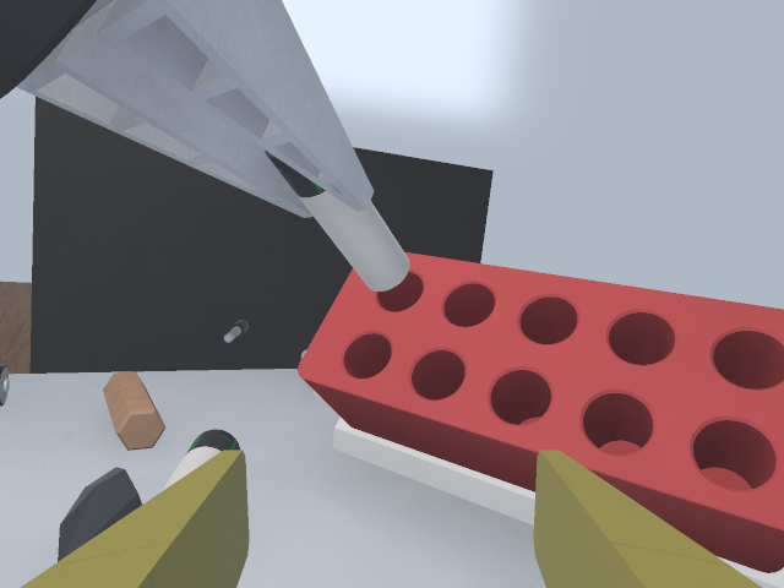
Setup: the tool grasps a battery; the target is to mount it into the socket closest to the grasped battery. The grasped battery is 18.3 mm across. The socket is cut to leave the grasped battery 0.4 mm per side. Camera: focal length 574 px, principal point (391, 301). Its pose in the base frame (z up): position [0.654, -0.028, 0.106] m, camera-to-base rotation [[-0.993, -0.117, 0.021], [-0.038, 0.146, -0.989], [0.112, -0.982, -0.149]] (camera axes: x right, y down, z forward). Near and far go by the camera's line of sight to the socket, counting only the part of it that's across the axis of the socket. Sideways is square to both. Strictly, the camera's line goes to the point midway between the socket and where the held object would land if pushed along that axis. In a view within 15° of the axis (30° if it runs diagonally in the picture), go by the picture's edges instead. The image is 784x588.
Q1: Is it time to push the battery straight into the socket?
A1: Not yet. Tilt the battery's back end 4 deg to the right and 5 deg toward the viewer, pivoting on its leading end. Shift the battery 2.7 mm away from the viewer. Then guide it straight in.
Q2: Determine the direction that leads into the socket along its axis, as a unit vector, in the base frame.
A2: [-0.39, -0.68, -0.62]
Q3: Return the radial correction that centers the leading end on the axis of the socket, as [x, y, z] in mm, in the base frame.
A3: [0.9, -2.0, 1.6]
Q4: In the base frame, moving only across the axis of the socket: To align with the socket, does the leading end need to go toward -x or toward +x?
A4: +x
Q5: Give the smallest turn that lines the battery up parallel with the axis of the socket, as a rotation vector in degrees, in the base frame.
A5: [-2, -3, 5]
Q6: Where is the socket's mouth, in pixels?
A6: (399, 290)
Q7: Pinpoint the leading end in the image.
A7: (387, 272)
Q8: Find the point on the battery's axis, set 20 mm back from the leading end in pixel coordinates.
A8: (362, 236)
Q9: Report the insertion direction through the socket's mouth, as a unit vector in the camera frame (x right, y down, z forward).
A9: [0.34, 0.56, 0.76]
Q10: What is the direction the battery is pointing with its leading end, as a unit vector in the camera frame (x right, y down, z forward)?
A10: [0.43, 0.58, 0.69]
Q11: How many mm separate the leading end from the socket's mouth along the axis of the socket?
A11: 14.8 mm
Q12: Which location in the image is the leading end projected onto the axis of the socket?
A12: (386, 267)
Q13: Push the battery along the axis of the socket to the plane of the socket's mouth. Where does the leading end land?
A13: (400, 295)
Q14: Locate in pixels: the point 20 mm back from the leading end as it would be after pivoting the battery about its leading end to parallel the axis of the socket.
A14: (367, 237)
